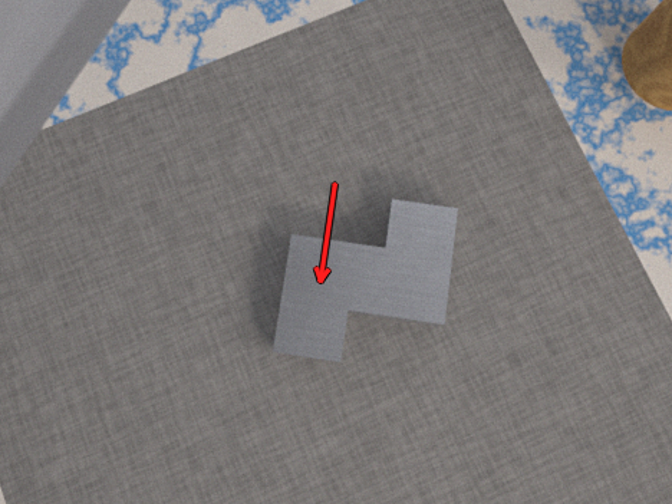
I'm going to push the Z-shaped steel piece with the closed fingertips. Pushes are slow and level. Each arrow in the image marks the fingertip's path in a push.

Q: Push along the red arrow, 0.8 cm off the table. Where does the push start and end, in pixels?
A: From (335, 184) to (320, 280)

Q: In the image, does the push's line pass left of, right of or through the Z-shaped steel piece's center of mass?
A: Left of it

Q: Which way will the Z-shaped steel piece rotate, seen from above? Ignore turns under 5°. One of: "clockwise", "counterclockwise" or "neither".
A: counterclockwise
